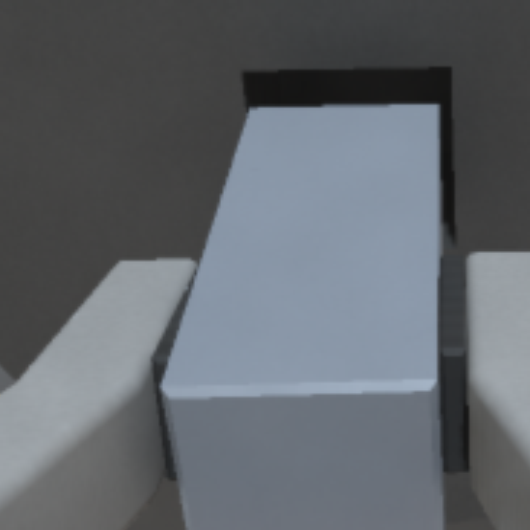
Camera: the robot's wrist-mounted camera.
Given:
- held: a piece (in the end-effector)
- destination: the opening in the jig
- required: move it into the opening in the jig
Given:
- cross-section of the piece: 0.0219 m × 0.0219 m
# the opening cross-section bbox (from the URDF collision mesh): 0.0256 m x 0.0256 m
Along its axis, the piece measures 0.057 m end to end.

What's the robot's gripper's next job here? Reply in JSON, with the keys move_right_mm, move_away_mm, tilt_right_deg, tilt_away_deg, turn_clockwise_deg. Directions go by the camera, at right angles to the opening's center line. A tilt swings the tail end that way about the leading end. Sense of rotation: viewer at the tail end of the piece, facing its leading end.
{"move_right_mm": -0.1, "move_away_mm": 0.6, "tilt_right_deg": 0, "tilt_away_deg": 0, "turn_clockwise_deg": 0}
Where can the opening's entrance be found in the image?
(353, 164)
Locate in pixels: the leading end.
(351, 187)
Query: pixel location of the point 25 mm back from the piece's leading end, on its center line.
(336, 294)
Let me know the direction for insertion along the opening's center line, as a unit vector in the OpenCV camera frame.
[-0.03, -0.53, 0.85]
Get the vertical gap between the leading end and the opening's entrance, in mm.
8 mm
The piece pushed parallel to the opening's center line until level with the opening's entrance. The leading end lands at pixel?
(355, 160)
